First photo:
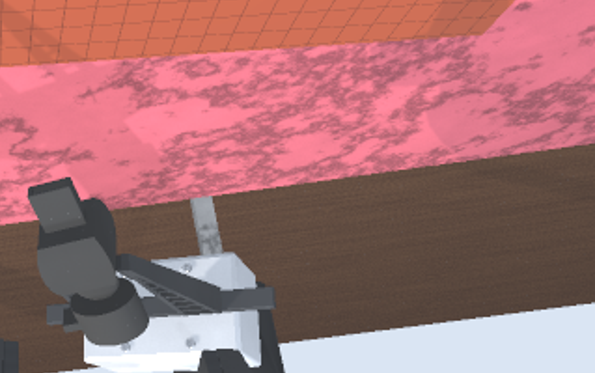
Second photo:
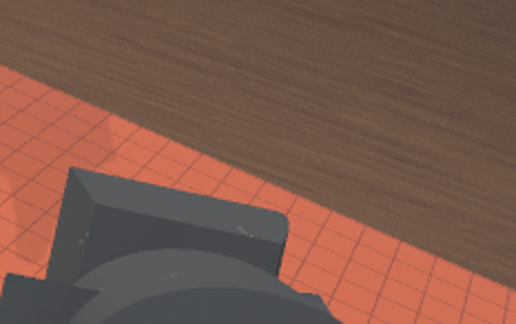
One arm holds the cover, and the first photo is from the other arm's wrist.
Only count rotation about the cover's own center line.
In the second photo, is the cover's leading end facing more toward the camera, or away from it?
away

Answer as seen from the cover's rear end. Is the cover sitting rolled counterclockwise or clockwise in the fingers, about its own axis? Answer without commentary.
clockwise

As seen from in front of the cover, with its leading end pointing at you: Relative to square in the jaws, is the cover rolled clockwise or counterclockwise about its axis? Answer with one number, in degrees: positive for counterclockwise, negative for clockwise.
9.2

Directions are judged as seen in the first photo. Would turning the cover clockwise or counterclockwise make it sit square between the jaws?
clockwise

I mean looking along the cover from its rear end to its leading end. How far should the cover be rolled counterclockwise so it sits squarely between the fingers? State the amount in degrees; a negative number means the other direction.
9.2

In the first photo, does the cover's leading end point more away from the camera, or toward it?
toward
